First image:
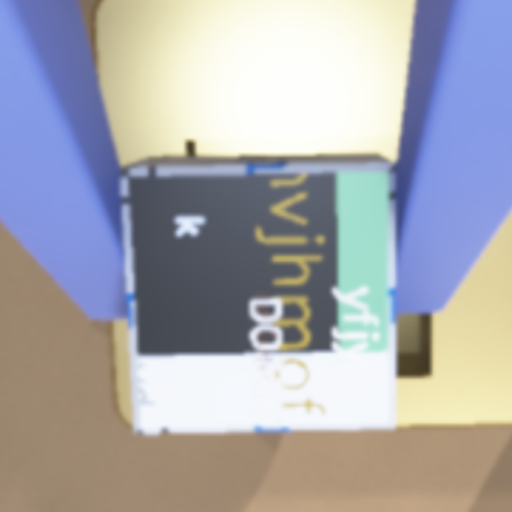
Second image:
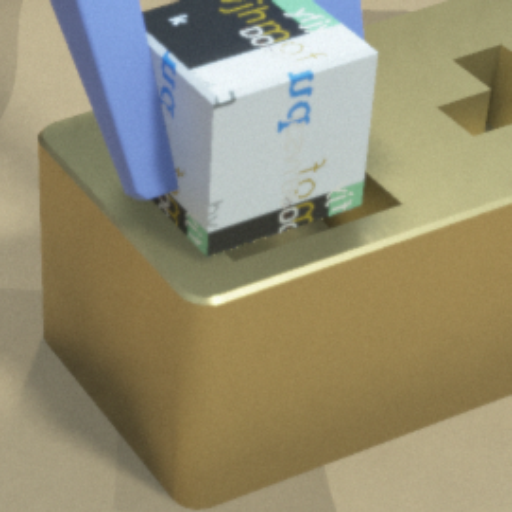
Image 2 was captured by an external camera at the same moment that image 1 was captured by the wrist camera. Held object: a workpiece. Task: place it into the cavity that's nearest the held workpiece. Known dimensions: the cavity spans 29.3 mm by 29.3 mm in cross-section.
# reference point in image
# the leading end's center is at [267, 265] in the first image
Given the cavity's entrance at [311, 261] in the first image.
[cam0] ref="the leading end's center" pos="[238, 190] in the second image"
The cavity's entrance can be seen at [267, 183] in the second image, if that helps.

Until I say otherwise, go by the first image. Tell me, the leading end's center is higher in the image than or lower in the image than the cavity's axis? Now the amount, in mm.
0.4 mm lower
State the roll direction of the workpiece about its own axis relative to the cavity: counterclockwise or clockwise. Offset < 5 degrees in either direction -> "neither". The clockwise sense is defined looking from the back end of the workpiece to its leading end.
neither
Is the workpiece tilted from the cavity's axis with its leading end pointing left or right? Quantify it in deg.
0 degrees
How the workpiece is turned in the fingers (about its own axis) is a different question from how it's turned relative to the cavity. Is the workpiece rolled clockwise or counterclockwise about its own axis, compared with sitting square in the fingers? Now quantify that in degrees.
0 degrees
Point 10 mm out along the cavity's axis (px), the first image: [313, 273]
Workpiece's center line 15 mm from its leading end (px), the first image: [264, 284]
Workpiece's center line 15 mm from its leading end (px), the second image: [242, 105]
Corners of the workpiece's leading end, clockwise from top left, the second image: [127, 173], [265, 128], [353, 208], [208, 256]
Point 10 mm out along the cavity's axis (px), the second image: [270, 127]
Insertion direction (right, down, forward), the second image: [0.07, 0.73, 0.67]
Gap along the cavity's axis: 0.7 mm
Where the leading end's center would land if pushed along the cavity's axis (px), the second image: [237, 194]
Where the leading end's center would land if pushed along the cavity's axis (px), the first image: [267, 264]
